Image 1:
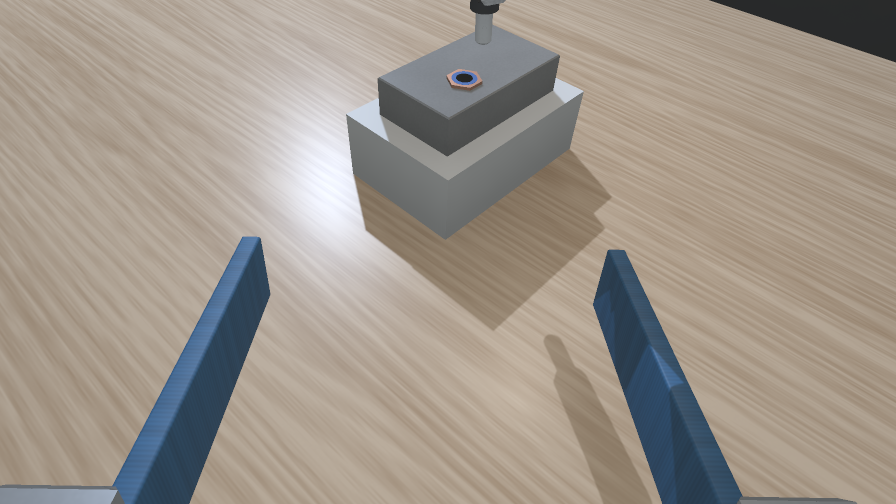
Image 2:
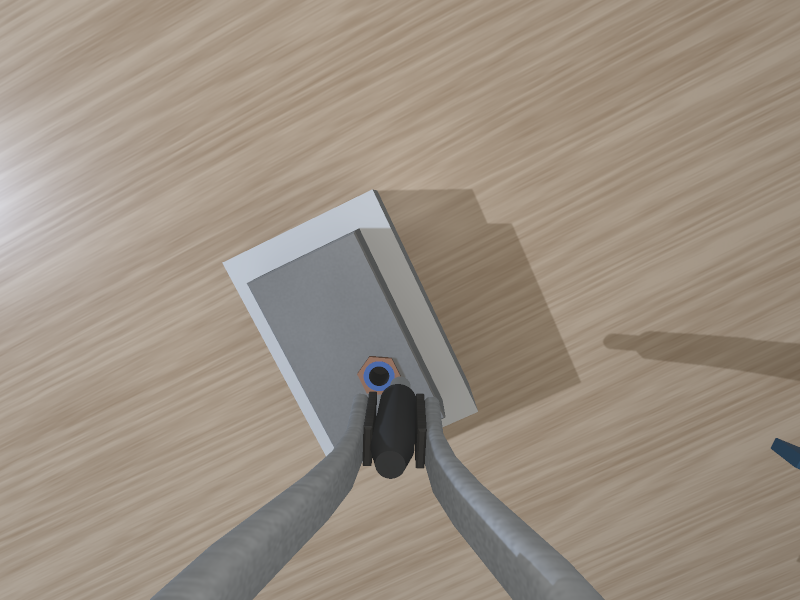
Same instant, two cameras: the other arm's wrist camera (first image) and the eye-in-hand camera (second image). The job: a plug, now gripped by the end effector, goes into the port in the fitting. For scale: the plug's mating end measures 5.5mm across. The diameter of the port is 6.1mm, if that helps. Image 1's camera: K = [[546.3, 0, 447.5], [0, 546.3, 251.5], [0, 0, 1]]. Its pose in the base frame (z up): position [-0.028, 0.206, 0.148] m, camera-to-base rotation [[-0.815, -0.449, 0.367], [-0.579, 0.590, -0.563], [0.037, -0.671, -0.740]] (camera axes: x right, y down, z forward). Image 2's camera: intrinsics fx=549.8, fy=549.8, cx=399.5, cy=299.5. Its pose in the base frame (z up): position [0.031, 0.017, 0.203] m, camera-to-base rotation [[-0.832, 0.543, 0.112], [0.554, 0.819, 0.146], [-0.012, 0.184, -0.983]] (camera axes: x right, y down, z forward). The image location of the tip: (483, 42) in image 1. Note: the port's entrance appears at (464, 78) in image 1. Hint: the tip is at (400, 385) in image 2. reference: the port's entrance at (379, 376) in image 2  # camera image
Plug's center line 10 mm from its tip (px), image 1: (484, 11)
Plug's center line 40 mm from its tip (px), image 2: (391, 458)
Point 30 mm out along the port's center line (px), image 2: (373, 415)
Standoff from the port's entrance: 16.2 mm
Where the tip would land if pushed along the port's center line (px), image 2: (401, 366)
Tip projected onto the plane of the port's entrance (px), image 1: (479, 86)

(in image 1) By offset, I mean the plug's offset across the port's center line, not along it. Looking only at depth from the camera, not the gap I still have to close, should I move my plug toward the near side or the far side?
Toward the far side.

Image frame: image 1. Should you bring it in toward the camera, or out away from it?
Out away from it

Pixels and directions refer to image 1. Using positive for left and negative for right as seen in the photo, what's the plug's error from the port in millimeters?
-5.4 mm

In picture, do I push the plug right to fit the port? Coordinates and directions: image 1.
No

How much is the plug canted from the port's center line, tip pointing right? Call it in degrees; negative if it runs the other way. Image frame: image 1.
2.4
